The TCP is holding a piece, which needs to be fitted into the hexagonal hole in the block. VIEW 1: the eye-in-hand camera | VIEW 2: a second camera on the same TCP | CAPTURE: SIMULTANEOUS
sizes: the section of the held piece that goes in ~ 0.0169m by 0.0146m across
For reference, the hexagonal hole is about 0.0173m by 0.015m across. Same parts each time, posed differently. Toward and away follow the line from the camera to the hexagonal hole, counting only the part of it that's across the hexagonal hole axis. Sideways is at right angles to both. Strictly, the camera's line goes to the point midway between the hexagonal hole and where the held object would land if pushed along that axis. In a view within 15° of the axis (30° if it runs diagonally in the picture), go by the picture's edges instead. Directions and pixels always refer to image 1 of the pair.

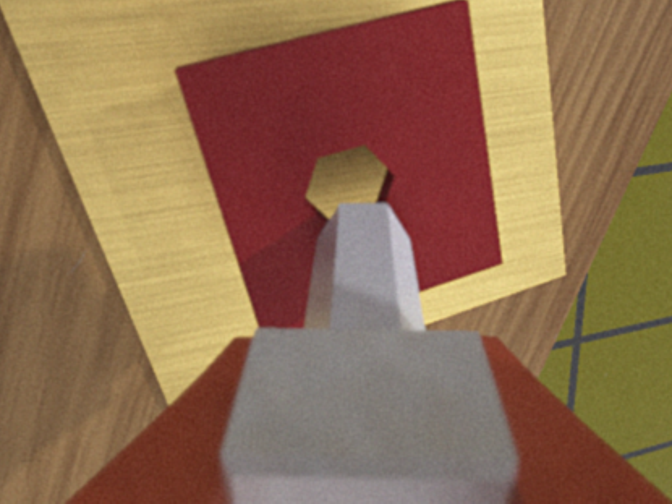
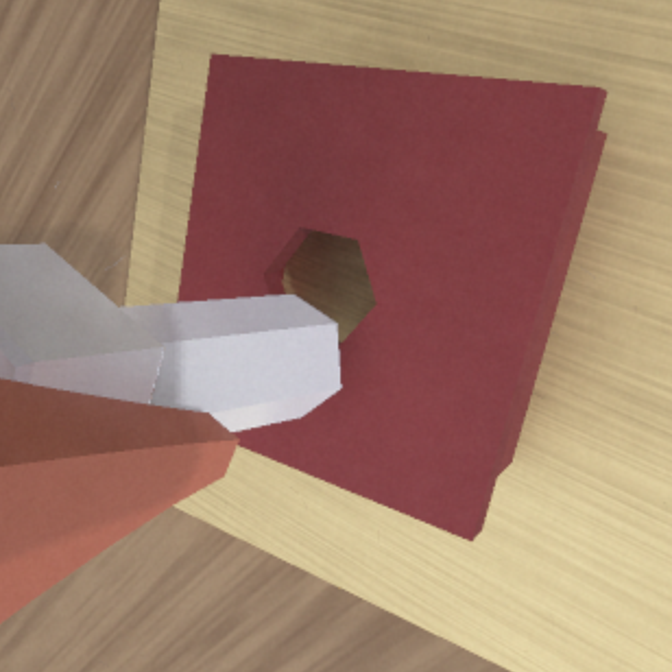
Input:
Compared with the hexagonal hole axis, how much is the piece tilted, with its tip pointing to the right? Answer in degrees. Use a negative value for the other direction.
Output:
14
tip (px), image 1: (363, 239)
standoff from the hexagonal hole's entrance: 2.2 mm

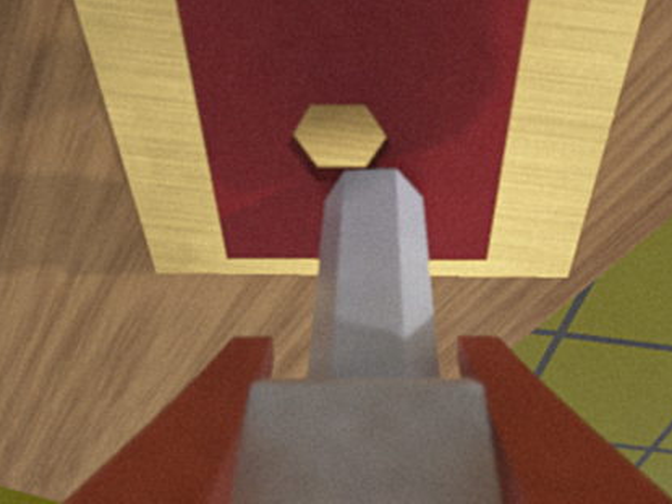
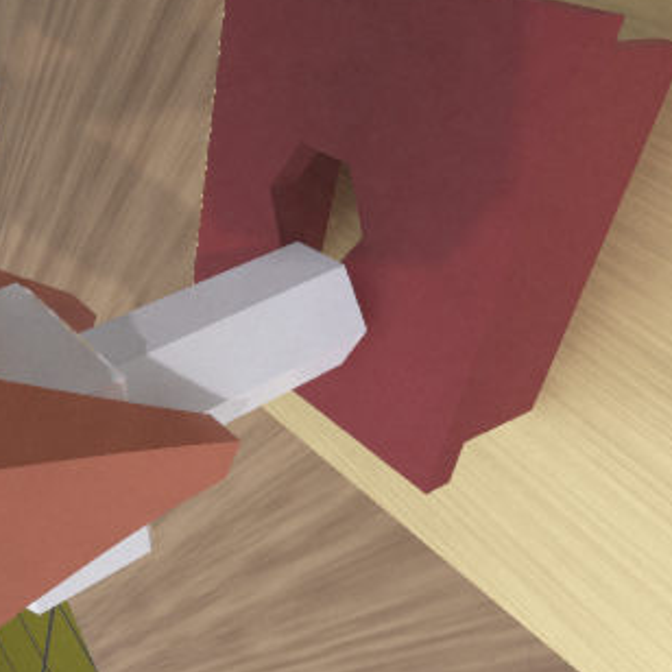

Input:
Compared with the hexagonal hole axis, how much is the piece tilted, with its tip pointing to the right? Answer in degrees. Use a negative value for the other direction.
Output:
0
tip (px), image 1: (373, 199)
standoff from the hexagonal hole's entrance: 1.6 mm
